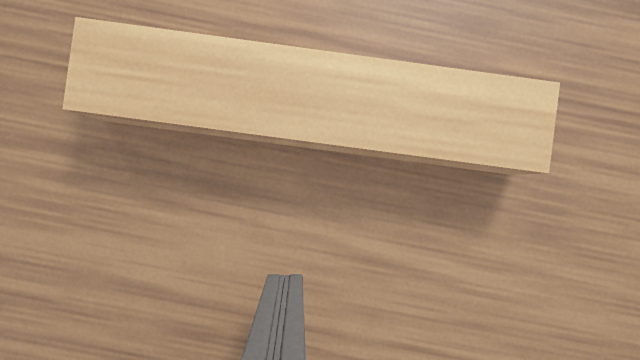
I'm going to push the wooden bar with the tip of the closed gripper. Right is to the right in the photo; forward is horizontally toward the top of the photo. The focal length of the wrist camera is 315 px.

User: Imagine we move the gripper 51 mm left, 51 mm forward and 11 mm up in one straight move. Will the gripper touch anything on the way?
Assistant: No
